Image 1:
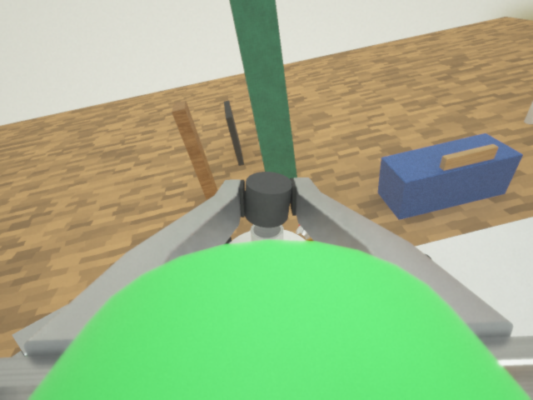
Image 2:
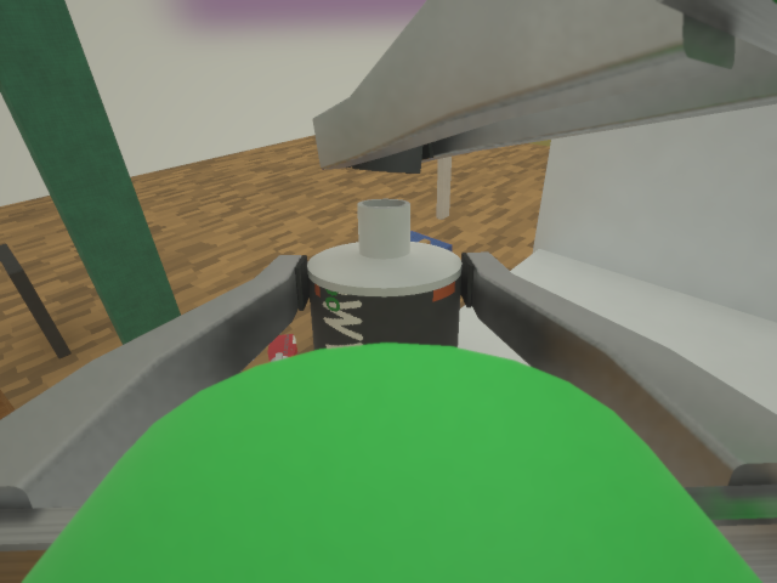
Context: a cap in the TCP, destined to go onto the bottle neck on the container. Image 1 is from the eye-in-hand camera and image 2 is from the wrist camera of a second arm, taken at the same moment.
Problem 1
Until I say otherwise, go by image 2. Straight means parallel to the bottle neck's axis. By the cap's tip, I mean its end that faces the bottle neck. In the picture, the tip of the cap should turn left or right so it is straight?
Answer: right
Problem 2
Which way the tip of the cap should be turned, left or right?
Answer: It should be turned to the right.
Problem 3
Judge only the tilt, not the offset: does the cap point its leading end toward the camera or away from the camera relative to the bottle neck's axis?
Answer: toward
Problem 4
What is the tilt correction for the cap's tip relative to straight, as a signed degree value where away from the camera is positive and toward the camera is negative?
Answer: +3.8°
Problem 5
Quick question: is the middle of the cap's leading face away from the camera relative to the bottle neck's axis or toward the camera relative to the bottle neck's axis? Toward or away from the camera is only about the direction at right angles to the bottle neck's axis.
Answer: toward
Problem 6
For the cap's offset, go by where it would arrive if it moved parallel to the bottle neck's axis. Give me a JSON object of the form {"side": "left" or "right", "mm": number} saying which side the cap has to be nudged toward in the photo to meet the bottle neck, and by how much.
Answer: {"side": "left", "mm": 1.1}
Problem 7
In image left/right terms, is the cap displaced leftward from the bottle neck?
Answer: No
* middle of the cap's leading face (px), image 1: [266, 214]
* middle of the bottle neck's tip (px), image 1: [267, 229]
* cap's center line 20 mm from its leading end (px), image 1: [269, 184]
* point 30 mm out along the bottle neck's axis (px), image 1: [265, 185]
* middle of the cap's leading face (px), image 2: [386, 171]
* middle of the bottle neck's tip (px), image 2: [383, 202]
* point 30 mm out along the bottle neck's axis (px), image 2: [382, 117]
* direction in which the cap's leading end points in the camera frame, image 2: [-0.07, 0.96, 0.29]
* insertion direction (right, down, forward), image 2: [0.01, 0.94, 0.35]
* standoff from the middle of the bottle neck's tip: 11.8 mm
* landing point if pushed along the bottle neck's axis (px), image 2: [386, 203]
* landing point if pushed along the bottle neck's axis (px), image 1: [266, 231]
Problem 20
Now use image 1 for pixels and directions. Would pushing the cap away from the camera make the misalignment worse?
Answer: No
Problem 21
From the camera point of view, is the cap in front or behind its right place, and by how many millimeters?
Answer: In front, 1.9 mm
